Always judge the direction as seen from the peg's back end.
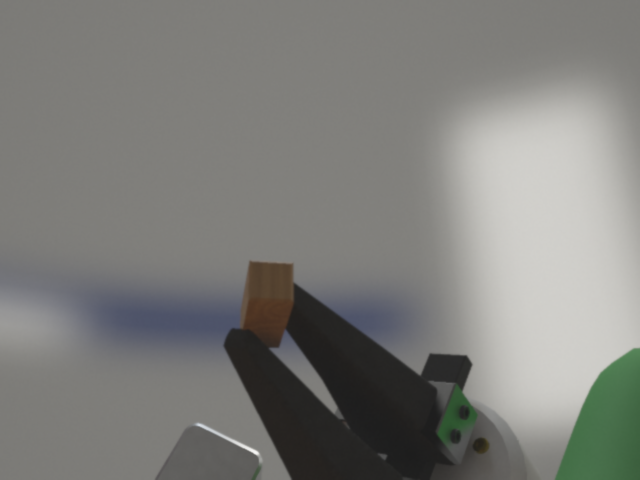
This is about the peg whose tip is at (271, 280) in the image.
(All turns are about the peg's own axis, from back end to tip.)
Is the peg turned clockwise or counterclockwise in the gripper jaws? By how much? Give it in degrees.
27.0 degrees clockwise
